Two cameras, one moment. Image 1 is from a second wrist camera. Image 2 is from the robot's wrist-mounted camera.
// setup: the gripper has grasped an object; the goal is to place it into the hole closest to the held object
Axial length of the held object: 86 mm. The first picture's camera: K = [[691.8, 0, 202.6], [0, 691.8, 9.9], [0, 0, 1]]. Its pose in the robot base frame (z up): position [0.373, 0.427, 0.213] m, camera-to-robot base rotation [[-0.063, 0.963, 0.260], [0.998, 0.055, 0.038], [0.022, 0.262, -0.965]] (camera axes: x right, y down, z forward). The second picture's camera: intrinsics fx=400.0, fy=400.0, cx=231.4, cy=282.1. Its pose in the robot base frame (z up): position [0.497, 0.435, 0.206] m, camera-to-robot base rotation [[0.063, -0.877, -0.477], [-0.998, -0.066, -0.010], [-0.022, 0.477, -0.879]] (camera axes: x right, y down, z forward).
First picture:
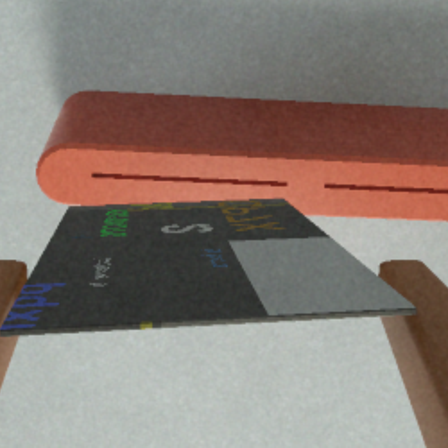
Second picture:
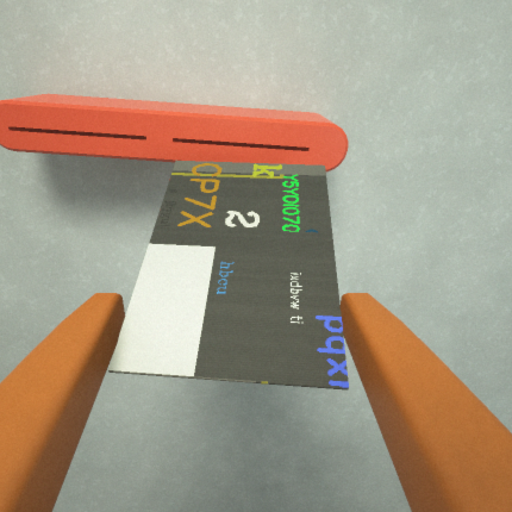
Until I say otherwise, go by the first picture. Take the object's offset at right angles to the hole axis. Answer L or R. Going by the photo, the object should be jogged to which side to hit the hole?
R
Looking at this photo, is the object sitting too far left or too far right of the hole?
It's sitting too far left.
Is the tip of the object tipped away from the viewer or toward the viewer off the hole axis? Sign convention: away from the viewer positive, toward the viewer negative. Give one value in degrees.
21
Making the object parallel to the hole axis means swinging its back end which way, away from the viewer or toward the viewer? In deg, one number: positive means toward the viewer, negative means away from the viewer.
-21
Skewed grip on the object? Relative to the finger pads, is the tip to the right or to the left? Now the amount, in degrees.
5° left
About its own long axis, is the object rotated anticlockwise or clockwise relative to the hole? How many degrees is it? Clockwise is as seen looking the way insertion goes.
4° anticlockwise
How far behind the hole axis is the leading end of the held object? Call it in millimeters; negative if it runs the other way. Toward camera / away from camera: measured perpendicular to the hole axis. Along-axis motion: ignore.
-3.4
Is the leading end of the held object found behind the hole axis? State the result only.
No
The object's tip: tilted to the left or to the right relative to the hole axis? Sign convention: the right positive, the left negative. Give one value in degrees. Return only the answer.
-4
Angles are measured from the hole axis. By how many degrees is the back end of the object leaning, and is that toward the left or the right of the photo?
4°, toward the right.
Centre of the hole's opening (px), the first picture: (190, 179)
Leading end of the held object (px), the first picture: (177, 203)
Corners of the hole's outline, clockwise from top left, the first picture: (94, 173), (284, 181), (284, 186), (94, 177)
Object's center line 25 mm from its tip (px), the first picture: (184, 224)
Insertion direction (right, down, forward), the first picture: [-0.02, -0.26, 0.96]
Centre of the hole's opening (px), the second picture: (240, 144)
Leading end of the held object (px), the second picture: (249, 163)
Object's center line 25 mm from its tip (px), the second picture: (244, 207)
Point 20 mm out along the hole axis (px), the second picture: (240, 154)
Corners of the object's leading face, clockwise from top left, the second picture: (179, 160), (321, 164), (320, 167), (180, 162)
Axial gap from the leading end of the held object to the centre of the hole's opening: 18.3 mm
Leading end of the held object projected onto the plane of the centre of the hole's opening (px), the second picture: (248, 153)
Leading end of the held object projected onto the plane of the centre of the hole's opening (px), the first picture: (178, 168)
